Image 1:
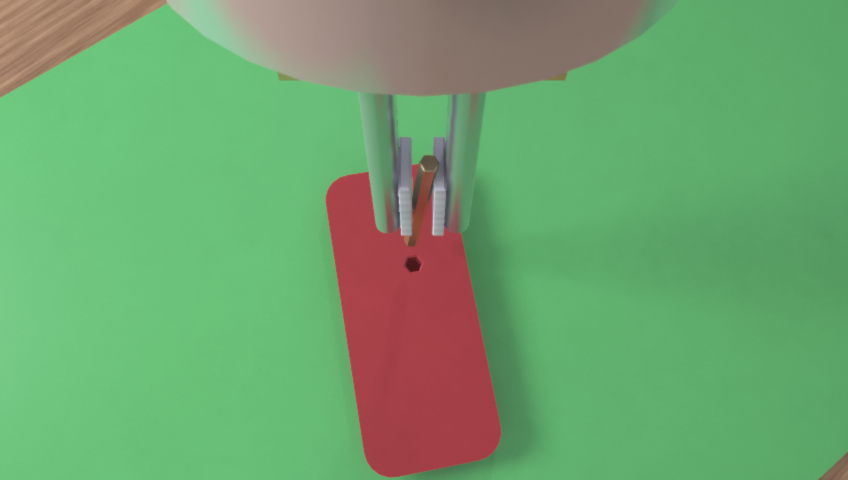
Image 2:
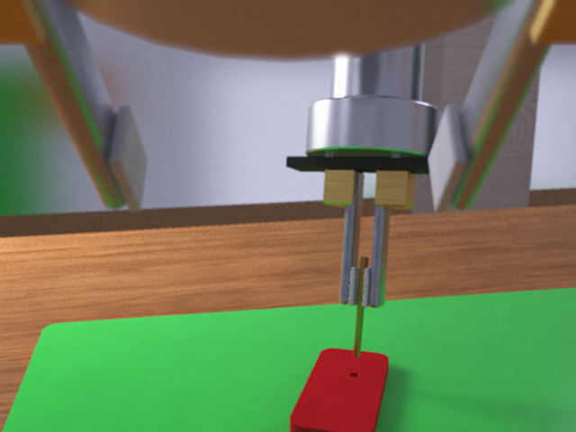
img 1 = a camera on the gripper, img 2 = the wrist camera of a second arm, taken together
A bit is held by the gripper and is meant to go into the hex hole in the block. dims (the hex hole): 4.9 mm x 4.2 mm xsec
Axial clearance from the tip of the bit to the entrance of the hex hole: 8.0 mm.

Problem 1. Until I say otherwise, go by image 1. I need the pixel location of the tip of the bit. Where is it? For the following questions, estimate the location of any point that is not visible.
[411, 240]
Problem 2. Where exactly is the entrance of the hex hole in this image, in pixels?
[413, 264]
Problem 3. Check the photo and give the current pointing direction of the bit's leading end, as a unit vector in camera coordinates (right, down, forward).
[-0.08, 0.28, 0.95]
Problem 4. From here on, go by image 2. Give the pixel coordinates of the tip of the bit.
[356, 356]
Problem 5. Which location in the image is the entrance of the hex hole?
[354, 374]
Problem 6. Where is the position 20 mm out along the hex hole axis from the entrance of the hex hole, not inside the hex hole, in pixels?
[355, 338]
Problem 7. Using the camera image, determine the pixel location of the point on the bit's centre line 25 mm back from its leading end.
[360, 310]
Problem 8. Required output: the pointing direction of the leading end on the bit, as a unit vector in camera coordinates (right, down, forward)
[-0.06, 0.98, 0.19]
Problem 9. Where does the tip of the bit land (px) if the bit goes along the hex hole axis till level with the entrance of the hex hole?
[355, 370]
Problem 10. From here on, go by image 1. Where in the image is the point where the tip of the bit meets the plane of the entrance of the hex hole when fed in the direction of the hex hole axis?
[410, 247]
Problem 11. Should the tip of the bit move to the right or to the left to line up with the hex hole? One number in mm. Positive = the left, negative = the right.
-1.0
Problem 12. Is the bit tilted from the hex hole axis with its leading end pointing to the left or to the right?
Left
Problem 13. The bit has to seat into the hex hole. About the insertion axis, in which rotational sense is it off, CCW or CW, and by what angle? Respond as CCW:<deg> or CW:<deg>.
CW:11
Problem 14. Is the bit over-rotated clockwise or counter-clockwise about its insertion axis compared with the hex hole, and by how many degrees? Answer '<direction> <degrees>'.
clockwise 11
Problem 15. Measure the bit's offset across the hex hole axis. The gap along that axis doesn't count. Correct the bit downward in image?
Yes
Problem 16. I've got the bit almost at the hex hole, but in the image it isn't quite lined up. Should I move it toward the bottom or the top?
bottom
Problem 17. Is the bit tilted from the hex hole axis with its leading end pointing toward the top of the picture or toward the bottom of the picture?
Down
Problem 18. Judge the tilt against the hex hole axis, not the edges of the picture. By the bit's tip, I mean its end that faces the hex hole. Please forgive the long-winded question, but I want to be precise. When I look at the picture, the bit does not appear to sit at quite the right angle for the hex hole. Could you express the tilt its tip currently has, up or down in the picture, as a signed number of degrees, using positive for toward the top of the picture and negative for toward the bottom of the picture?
-3°
